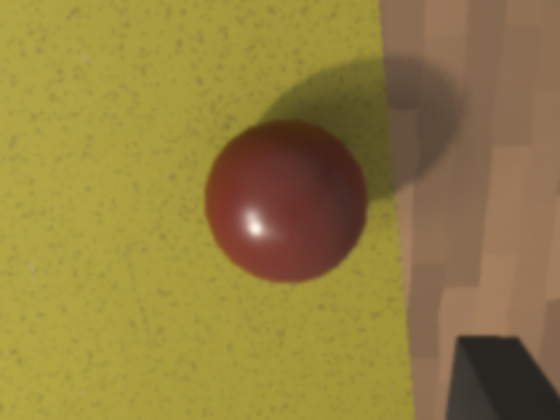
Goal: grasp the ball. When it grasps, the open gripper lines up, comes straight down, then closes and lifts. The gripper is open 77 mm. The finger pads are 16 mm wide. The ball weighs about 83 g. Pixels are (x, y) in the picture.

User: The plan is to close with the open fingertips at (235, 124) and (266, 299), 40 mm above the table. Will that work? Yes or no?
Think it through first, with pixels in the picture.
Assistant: Way in: clear.
The fingers overlap it by 24 mm from their tips.
Width at the pads: 59 mm
Once gripped, the pads press on it about 15° from head-on.
Weight: about 83 g
Center of mass: (285, 200), 14 mm horizontally from the middle of where it's gripped
The pads can hold that.
Answer: Yes
